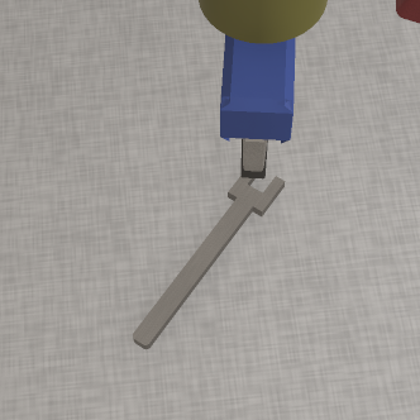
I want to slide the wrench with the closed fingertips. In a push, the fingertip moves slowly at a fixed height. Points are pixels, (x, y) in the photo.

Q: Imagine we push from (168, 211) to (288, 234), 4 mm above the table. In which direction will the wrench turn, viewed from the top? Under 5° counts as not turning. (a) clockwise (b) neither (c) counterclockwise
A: a
